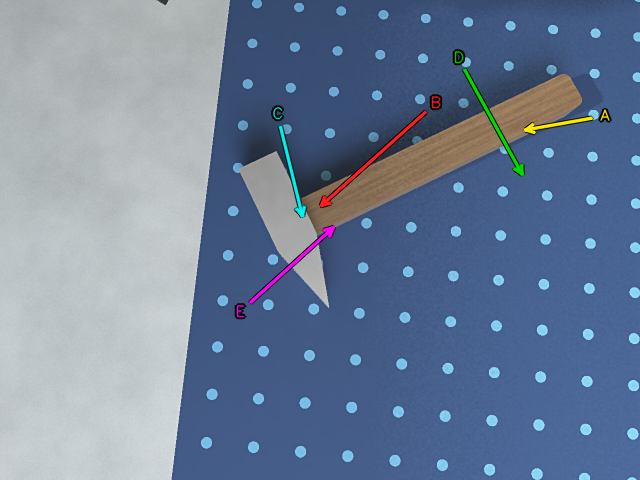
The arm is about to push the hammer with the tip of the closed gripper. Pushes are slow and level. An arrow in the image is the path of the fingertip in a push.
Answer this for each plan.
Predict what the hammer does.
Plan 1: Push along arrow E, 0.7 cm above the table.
It slides, and turns counterclockwise by about 45° (seen from above).
